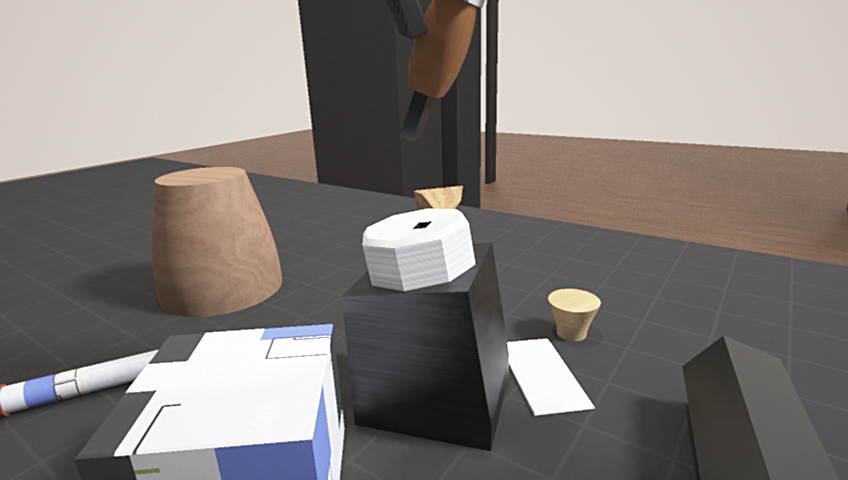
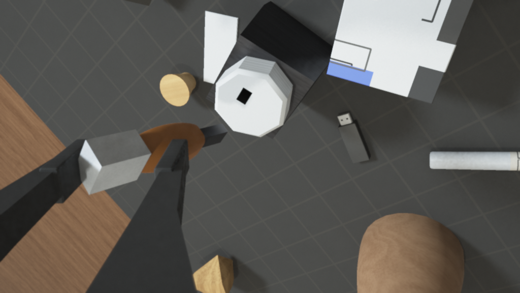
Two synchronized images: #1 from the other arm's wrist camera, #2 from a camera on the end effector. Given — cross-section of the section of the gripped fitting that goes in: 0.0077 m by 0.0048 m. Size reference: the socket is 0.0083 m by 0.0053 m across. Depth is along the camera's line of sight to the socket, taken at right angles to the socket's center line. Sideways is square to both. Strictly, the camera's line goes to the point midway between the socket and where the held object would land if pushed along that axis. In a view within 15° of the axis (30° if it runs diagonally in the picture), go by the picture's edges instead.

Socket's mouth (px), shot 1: (422, 225)
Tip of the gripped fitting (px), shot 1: (410, 137)
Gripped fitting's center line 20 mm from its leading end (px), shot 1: (430, 77)
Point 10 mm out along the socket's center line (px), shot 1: (416, 196)
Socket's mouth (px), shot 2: (244, 96)
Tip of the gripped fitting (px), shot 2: (221, 133)
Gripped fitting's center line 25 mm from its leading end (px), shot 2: (176, 144)
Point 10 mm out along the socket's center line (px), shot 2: (238, 106)
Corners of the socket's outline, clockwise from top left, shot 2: (243, 87), (252, 93), (245, 105), (235, 99)
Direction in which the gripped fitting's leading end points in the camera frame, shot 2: [0.66, -0.21, 0.72]
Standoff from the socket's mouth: 29.4 mm
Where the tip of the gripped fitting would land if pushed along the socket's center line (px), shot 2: (240, 101)
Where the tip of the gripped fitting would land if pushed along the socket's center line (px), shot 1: (426, 221)
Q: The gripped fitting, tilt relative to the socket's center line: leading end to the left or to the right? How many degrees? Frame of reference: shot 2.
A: 31.6° right
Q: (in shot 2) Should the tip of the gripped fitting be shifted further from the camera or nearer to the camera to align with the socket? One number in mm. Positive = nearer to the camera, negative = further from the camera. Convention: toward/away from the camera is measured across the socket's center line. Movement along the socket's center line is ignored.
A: 3.7
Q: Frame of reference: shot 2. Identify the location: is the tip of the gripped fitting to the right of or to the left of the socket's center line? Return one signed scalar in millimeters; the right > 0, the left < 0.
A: -0.4
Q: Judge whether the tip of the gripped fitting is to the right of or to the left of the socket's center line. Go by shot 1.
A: Right
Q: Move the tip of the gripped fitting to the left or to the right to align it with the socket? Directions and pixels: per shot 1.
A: Left
